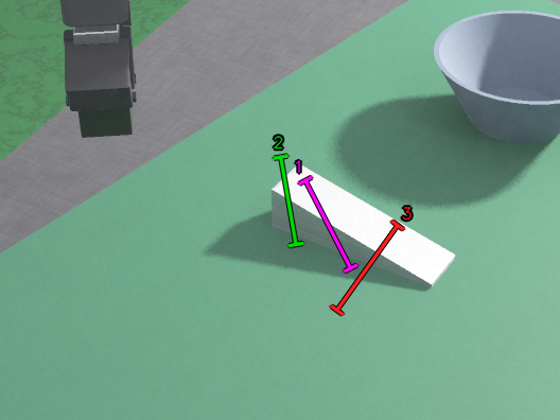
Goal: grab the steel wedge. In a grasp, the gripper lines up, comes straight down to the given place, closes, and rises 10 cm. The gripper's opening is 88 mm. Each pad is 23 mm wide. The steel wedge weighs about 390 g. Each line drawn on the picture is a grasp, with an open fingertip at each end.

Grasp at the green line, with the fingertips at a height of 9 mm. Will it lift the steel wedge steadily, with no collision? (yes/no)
no
